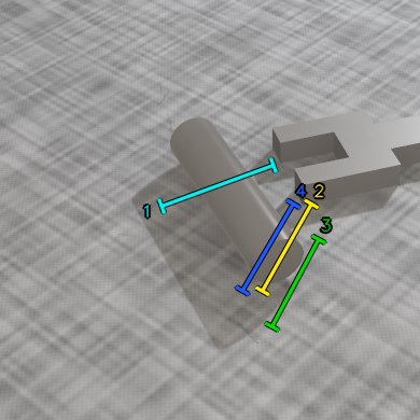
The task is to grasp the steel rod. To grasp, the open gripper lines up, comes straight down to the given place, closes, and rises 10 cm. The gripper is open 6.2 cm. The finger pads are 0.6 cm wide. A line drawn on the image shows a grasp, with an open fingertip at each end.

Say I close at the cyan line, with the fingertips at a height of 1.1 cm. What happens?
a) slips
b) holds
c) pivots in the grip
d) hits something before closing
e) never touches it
b
